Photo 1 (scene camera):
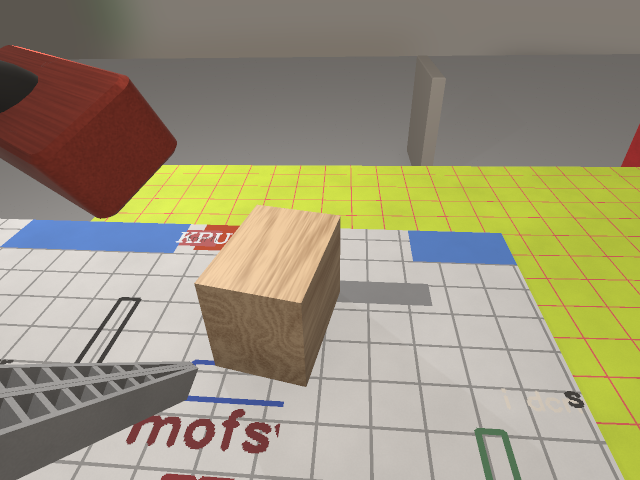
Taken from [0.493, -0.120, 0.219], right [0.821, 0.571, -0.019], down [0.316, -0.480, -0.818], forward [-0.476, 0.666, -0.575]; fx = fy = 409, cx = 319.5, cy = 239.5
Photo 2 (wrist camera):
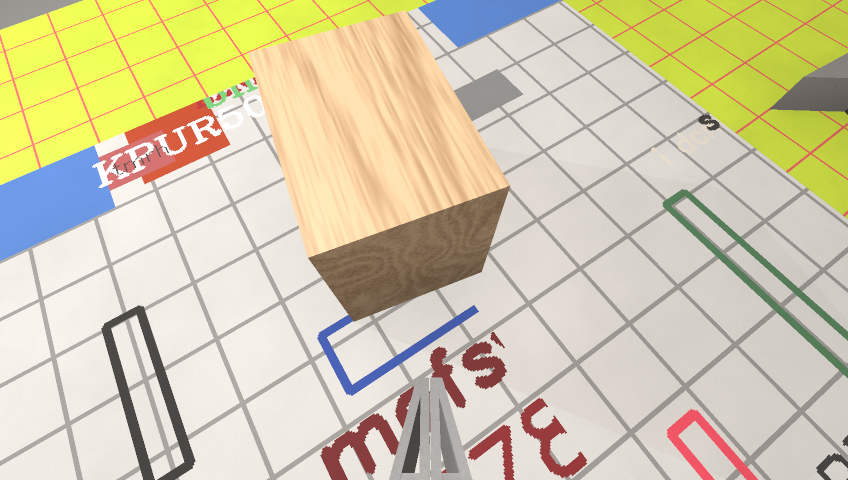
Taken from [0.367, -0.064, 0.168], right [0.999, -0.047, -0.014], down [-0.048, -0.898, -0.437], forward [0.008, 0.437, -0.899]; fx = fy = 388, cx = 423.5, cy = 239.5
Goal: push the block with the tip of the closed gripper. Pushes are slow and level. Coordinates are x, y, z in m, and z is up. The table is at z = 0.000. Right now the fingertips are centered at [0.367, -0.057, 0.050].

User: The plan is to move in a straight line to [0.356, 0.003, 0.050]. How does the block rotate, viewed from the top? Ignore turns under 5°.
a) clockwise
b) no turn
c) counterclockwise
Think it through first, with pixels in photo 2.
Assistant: The push goes from [429, 399] to [386, 216].
In photo 2, it goes mostly up.
The center of mass is at [378, 174]. Projected to the push's height, it's at [373, 151].
The push's line passes through the center of mass.
Pushing up, through the center of mass, slides it with almost no turn.
Answer: b

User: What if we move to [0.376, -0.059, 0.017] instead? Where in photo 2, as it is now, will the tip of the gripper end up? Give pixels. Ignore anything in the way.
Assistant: [455, 410]

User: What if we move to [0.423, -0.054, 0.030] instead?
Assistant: [594, 386]

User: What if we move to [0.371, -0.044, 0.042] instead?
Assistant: [439, 357]

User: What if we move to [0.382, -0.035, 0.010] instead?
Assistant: [464, 344]
